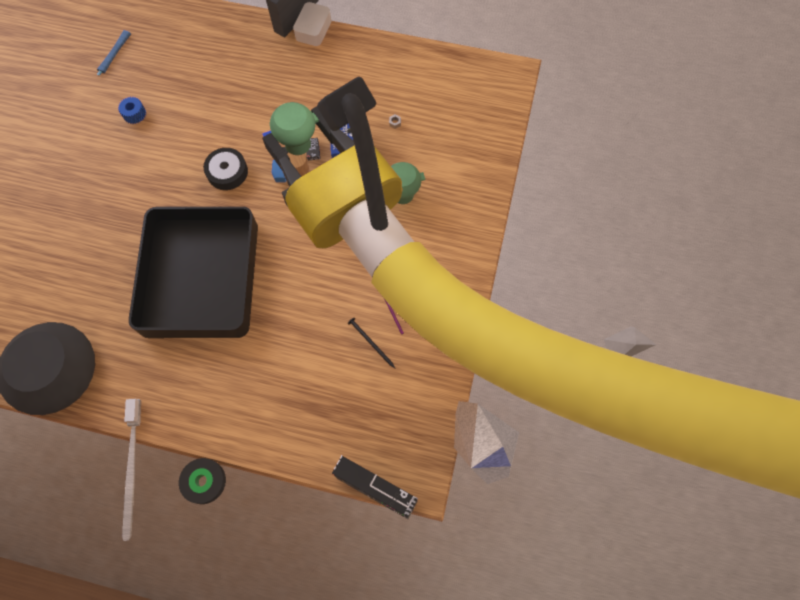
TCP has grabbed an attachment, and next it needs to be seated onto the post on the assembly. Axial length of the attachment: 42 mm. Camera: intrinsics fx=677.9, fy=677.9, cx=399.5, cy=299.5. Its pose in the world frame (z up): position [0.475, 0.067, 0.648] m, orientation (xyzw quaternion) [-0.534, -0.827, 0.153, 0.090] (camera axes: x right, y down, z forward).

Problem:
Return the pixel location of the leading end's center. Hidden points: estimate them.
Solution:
(298, 144)
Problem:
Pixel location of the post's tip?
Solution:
(295, 158)
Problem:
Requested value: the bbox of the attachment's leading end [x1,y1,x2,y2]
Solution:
[285, 133, 311, 155]
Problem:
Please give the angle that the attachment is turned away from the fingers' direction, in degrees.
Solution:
90 degrees
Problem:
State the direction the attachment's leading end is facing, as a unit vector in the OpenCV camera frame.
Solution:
[0.02, 0.35, 0.94]
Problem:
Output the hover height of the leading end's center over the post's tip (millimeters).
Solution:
28 mm
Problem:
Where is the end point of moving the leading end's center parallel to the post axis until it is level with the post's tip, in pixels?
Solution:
(302, 161)
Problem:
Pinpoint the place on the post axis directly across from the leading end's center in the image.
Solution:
(290, 141)
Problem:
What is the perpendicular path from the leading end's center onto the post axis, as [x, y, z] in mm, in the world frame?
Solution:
[0.2, -7.3, 0.0]
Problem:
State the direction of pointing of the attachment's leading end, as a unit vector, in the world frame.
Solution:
[0.00, 0.00, -1.00]
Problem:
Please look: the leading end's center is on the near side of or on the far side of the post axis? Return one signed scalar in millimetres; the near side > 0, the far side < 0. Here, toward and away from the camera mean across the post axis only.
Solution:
+5
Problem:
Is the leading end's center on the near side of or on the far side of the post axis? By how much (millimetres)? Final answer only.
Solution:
Near side, 5 mm
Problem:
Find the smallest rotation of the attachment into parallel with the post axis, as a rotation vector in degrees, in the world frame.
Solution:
[0, 0, 0]
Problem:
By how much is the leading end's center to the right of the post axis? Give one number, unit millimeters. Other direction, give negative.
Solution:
+6
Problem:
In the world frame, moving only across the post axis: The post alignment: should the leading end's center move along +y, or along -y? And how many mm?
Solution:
-y, 7 mm
